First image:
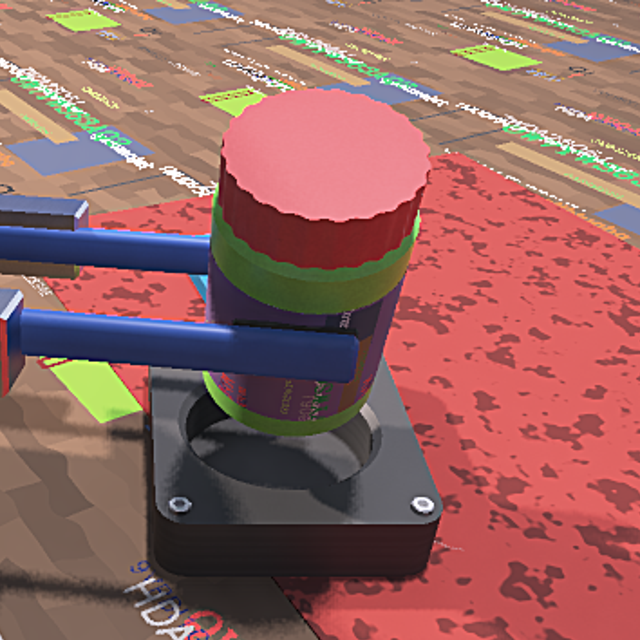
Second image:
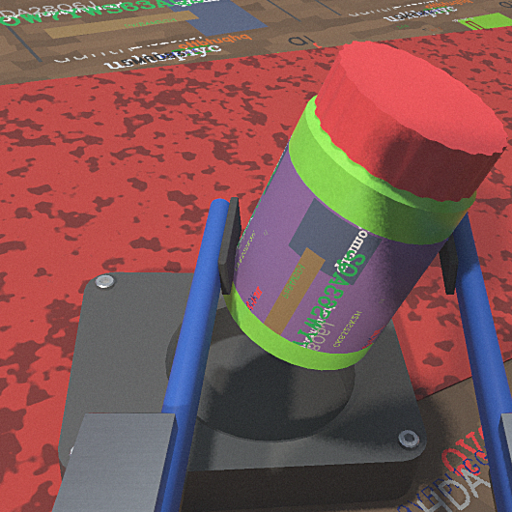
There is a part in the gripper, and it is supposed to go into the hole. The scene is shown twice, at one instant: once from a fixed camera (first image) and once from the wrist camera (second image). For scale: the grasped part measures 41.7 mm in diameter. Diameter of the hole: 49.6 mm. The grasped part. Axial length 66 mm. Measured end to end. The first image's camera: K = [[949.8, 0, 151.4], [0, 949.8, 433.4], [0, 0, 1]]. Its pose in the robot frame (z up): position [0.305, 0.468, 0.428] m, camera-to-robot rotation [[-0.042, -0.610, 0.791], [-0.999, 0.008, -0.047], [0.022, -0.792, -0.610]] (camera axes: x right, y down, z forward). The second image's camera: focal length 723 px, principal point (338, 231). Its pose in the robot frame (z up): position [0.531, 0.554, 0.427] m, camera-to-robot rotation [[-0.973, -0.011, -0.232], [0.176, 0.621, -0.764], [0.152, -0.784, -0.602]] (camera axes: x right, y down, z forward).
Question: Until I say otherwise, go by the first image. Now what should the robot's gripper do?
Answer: Tilt the part's upper end 17° to the far side, pivoting on its bottom. Shift the part 5.9 mm to the far side. Then slide it straight in.
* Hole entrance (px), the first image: (279, 423)
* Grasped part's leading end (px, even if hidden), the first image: (286, 372)
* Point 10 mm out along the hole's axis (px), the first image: (283, 392)
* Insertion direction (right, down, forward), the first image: [-0.02, 0.79, 0.61]
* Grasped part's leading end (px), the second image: (296, 309)
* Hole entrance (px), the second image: (266, 359)
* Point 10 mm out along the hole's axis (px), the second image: (270, 333)
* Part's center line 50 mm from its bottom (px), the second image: (388, 156)
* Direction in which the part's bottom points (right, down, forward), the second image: [-0.43, 0.72, 0.54]
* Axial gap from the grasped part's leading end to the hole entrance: 20.0 mm
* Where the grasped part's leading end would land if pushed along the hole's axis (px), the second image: (288, 362)
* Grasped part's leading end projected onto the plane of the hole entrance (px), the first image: (278, 437)
